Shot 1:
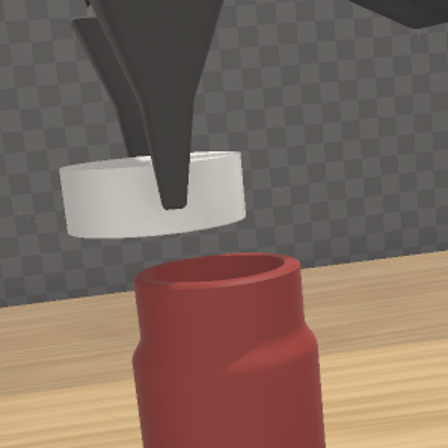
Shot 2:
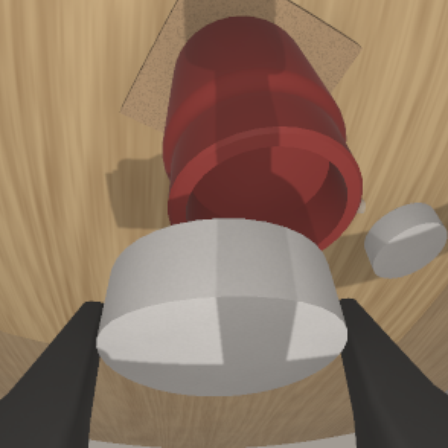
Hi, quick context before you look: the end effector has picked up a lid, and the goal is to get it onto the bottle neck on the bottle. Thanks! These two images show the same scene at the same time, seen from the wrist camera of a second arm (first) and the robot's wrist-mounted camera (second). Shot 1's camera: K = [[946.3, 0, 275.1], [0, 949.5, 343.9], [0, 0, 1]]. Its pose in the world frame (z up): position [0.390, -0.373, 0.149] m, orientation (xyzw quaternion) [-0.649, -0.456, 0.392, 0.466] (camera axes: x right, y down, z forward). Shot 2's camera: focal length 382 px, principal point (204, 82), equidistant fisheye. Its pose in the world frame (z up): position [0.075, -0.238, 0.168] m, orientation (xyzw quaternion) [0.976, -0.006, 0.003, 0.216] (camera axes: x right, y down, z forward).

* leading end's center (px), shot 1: (157, 224)
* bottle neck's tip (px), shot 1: (216, 267)
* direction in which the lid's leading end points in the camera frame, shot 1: [0.08, 0.96, 0.25]
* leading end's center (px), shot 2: (220, 292)
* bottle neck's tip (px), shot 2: (268, 213)
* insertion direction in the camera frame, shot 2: [-0.01, -0.42, 0.91]
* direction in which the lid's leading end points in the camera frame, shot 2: [0.00, -0.42, 0.91]
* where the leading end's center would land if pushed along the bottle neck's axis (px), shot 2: (218, 251)
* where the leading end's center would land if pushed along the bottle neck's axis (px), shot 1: (162, 267)
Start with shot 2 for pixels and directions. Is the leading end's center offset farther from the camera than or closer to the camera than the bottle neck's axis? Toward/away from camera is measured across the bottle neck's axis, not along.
farther
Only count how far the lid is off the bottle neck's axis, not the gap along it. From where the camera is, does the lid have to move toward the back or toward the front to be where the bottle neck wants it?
front
